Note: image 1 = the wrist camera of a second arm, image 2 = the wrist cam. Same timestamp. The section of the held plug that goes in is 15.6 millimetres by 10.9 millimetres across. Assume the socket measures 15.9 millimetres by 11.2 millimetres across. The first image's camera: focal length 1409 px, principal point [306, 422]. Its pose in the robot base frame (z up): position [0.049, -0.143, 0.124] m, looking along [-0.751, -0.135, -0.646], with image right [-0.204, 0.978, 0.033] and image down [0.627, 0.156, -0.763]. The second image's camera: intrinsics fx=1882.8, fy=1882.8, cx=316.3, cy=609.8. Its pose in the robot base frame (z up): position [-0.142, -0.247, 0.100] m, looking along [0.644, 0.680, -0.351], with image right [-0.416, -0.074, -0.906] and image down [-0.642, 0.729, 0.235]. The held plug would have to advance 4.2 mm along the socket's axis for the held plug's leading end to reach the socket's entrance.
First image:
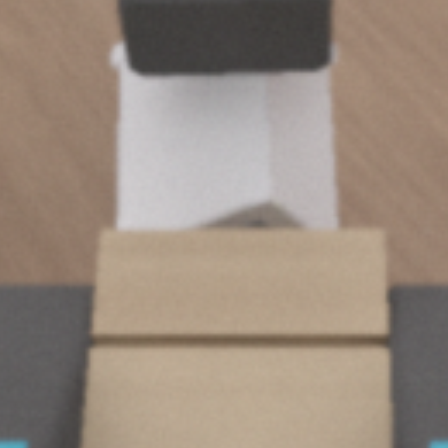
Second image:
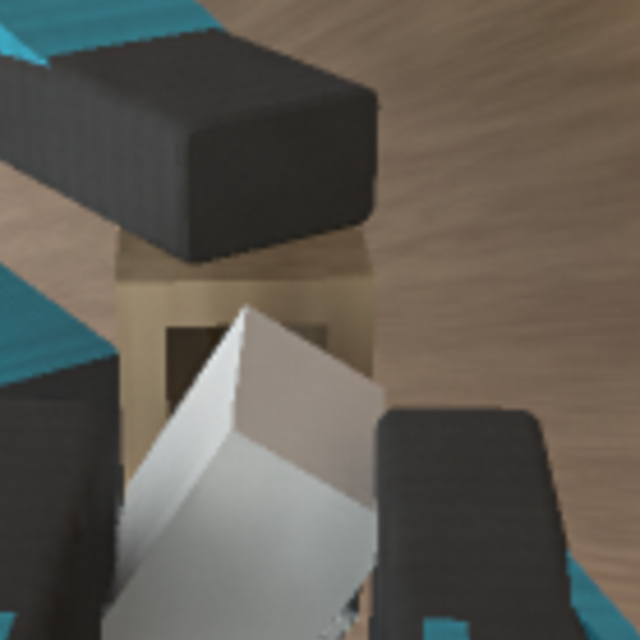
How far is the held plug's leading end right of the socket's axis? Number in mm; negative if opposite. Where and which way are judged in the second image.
+0.5
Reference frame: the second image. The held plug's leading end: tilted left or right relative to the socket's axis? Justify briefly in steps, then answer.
Leading end at [254, 435]
20 mm back along its center line: [240, 573]
If it were straight, that would be at [273, 584]
The difference has a component of 31.3 px left
At about 16.9 px/mm, that's 31.3 / 16.9 = 1.9 mm
Its rear end leans asin(1.9 / 20) = 5° that way, so its leading end points right
=> right
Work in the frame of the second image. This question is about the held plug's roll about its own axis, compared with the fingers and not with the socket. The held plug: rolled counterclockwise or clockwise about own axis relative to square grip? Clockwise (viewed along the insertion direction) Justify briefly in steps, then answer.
Across its leading end, its midline runs from [186, 395] to [321, 474]
Square in the fingers, that would run from [174, 433] to [334, 436]
So it's rolled about 32° clockwise
=> clockwise
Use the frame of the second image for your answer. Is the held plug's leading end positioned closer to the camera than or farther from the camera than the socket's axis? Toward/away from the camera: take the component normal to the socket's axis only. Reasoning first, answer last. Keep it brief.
The second image: leading end at [254, 435], socket at [247, 430]
The first image: leading end at [228, 254], socket at [246, 293]
Let g be the gap along the axis, d the offset away from the second image's camera, and s the offset to the right in the second image
s ≈ 0.5 mm
In the second image it looks 0.4 mm out along the axis: 0.44 g + 0.9 d = 0.4
In the first image it looks 3.3 mm out along the axis: 0.82 g - 0.03 d - 0.57 s = 3.3
Solving: g = 4.3 mm, d = -1.7 mm
=> closer
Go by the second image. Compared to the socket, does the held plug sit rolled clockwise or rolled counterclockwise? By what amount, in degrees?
clockwise, 32°
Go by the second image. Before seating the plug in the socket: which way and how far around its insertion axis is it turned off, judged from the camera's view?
clockwise 32°
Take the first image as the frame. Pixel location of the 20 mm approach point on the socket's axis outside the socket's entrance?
[251, 113]
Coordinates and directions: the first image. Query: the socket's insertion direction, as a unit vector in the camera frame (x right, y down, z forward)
[0.00, 0.87, -0.49]
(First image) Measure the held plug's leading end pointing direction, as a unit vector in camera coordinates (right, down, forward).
[0.04, 0.91, -0.41]
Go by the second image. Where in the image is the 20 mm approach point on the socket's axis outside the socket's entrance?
[264, 572]
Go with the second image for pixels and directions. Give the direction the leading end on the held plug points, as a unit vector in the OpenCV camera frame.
[0.01, -0.49, 0.87]
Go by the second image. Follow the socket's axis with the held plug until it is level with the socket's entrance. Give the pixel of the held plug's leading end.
[251, 408]
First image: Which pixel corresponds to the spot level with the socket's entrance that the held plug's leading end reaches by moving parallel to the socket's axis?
[227, 295]
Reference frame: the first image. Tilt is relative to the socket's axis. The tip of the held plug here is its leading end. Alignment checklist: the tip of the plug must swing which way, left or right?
left
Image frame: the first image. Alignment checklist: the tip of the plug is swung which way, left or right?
right
